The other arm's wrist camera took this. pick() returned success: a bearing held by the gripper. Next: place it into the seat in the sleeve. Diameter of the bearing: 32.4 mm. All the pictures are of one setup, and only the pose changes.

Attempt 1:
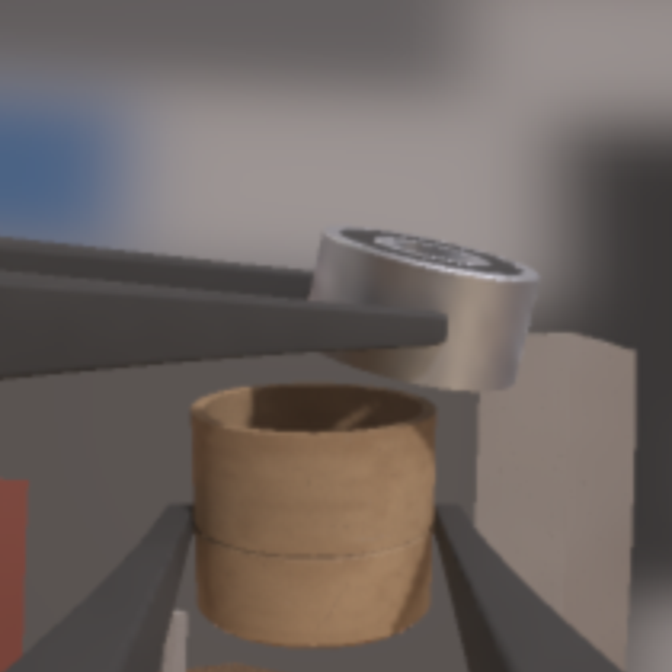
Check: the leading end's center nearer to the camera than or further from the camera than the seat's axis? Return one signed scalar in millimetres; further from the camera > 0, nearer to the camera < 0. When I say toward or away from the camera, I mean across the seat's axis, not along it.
-1.0
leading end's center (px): [409, 356]
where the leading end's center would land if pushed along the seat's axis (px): [408, 408]

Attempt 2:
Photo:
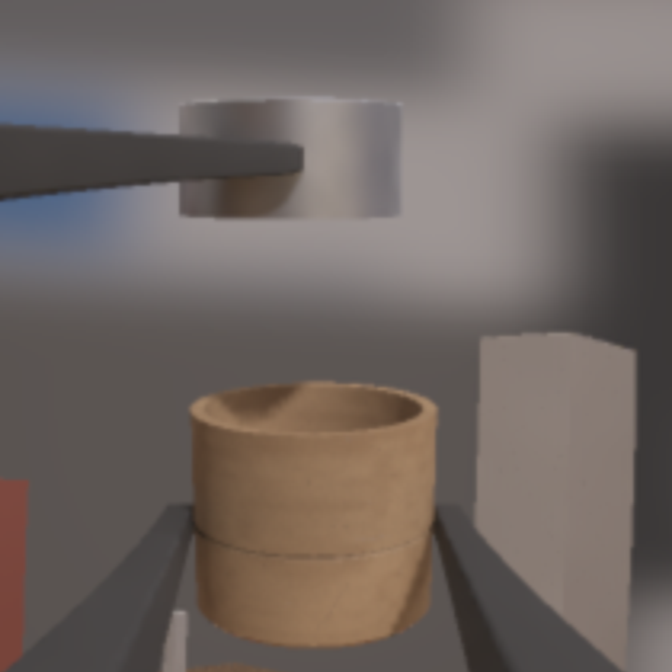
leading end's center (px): [290, 213]
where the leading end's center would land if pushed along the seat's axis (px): [291, 407]

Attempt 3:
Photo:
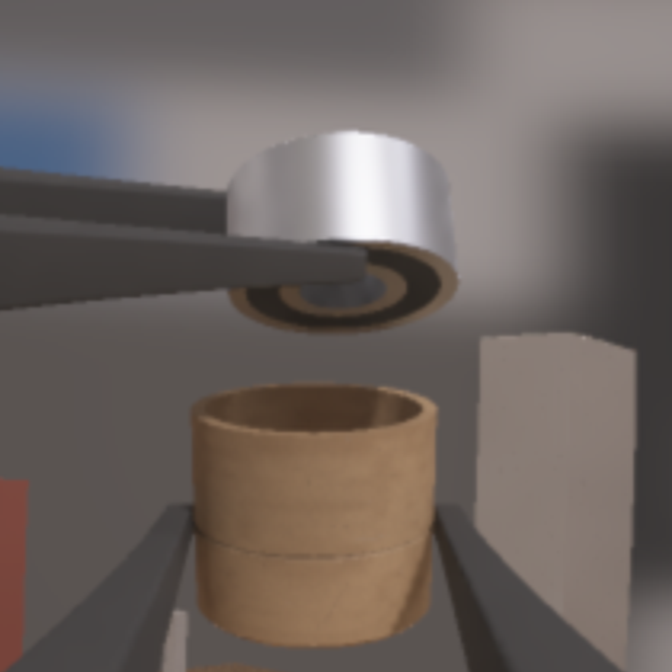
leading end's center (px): [343, 290]
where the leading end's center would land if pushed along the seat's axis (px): [342, 419]

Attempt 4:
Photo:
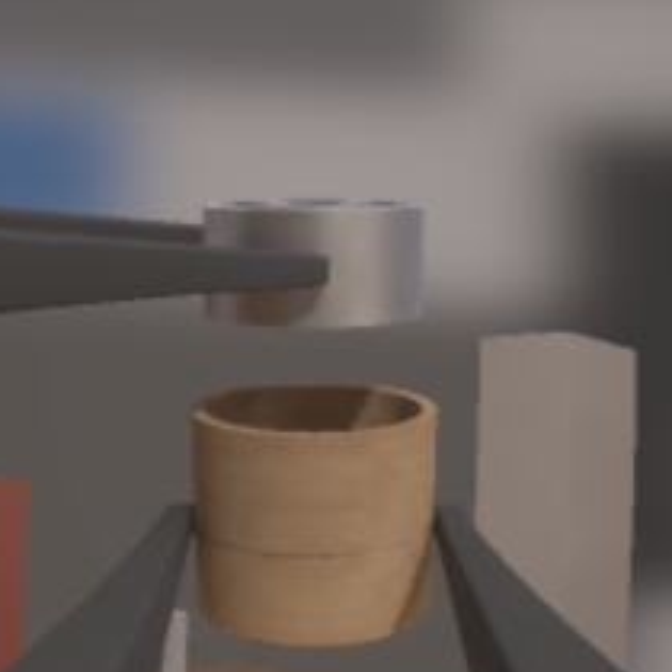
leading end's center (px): [313, 312]
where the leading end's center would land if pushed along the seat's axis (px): [313, 406]

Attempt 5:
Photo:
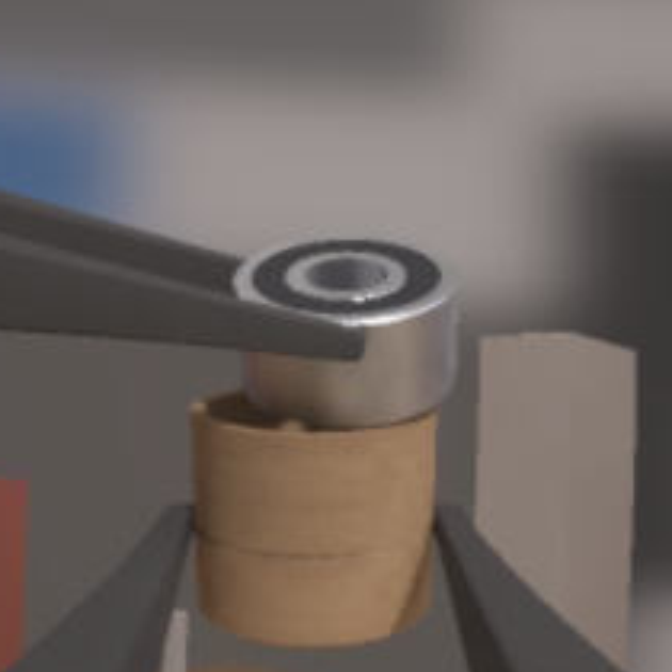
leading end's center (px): [347, 372]
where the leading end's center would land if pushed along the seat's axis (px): [347, 405]

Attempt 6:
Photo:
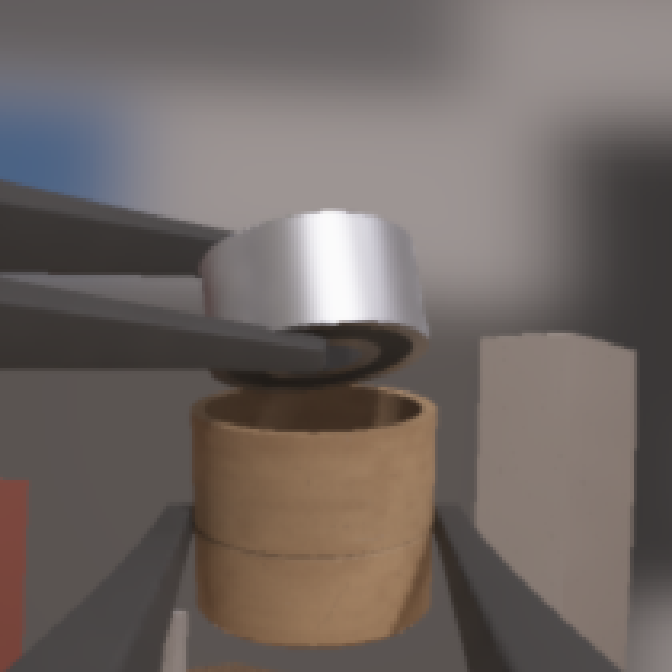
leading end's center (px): [319, 359]
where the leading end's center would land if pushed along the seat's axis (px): [319, 411]

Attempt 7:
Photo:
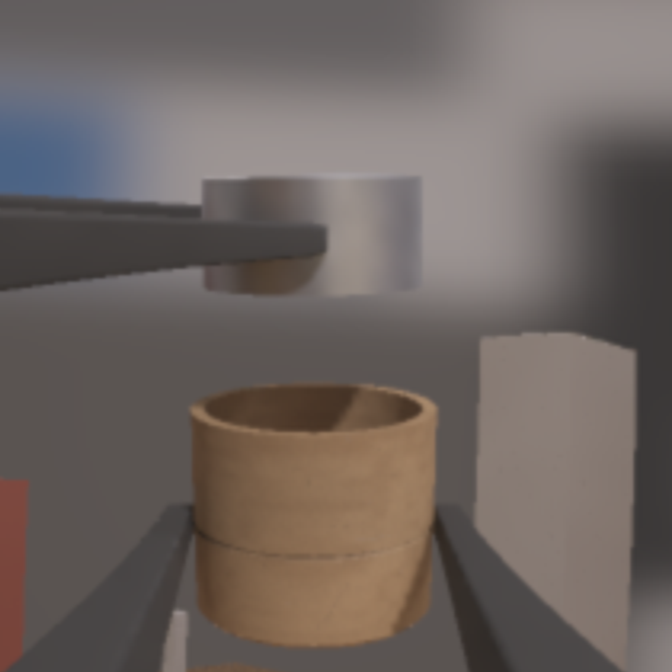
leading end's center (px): [313, 285]
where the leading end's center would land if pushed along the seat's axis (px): [313, 406]

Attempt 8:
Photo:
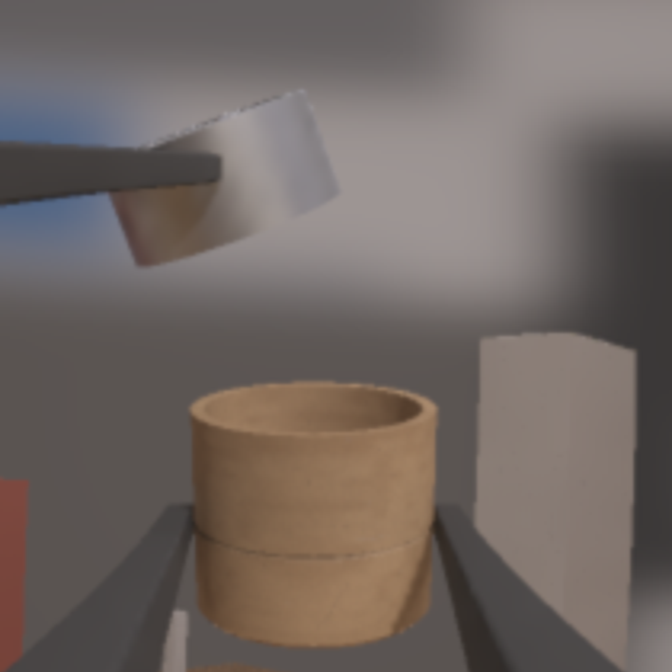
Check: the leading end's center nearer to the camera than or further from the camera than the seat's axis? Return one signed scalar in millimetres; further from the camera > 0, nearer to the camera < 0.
+2.0
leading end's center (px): [237, 226]
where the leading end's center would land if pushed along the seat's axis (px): [239, 404]
